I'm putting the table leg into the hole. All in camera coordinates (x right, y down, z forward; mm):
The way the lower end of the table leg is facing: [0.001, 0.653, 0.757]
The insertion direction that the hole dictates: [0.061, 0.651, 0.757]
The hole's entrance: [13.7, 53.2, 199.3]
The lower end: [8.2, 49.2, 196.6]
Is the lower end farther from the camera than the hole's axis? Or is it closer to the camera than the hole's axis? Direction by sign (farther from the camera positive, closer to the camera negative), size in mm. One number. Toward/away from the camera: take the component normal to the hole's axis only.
1

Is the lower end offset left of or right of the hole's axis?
Left

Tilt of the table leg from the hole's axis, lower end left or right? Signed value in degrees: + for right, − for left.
-3.4
